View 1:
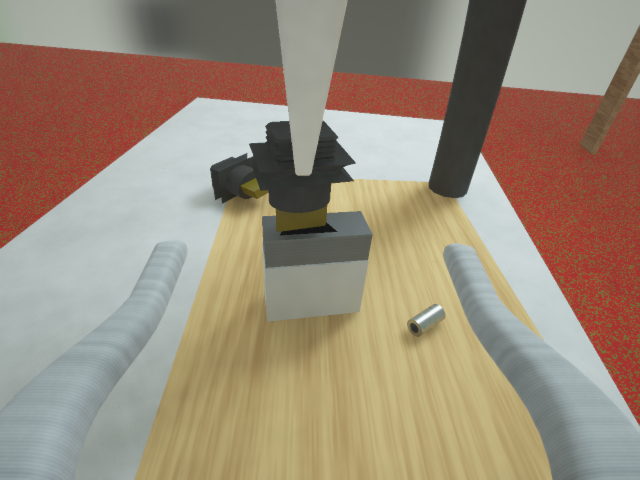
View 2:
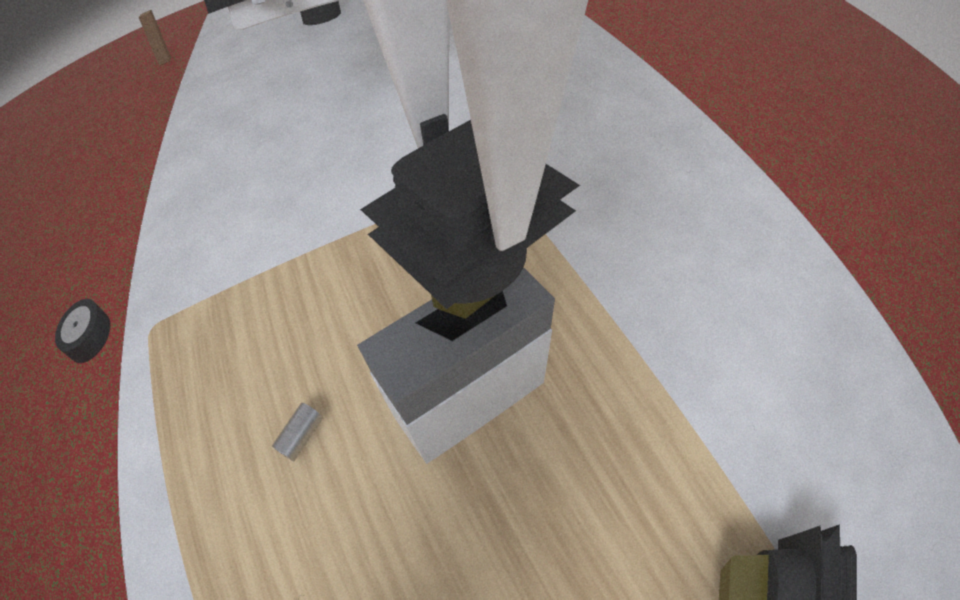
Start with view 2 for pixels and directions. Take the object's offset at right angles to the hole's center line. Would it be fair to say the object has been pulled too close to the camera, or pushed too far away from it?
pushed
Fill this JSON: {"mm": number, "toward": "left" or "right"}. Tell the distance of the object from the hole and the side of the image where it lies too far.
{"mm": 4, "toward": "right"}
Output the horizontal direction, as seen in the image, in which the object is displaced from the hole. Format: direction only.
right
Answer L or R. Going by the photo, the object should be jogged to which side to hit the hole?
L
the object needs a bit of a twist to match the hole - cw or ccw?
cw
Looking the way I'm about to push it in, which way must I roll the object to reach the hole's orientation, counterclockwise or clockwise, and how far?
Clockwise, 7°.
